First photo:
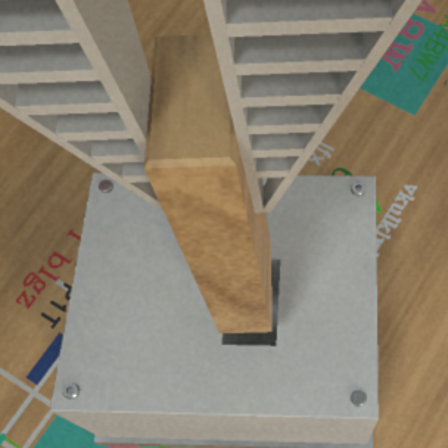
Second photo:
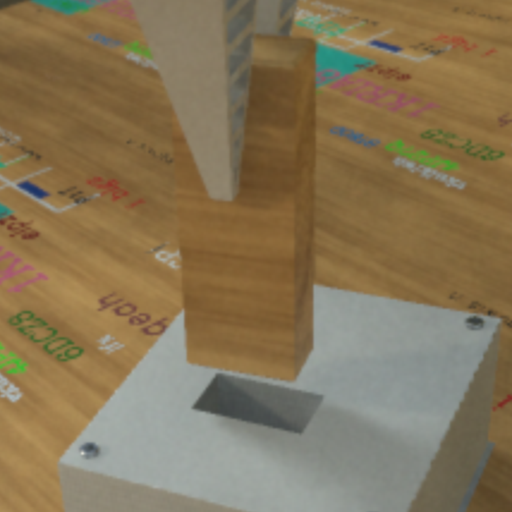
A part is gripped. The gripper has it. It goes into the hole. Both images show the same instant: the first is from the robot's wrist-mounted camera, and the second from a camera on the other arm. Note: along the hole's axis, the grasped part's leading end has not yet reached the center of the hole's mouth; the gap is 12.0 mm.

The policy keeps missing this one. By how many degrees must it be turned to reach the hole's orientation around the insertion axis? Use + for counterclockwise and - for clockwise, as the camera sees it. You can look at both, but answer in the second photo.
-3°
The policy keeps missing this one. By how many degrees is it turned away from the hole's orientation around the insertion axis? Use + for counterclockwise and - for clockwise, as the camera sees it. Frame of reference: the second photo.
3°
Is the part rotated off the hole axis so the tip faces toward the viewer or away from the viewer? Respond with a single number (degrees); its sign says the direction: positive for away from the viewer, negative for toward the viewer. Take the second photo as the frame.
0
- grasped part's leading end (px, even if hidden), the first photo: (246, 289)
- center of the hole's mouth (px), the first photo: (251, 300)
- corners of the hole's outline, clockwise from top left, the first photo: (228, 258), (280, 259), (276, 346), (221, 344)
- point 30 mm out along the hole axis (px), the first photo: (238, 252)
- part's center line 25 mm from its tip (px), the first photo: (234, 245)
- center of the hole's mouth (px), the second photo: (258, 402)
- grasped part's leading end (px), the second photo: (250, 358)
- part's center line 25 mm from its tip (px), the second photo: (247, 263)
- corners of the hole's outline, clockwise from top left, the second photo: (217, 372), (325, 395), (301, 434), (190, 408)
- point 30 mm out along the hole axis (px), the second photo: (255, 293)
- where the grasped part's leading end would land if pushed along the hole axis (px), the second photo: (251, 400)
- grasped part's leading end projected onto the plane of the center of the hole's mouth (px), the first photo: (251, 306)
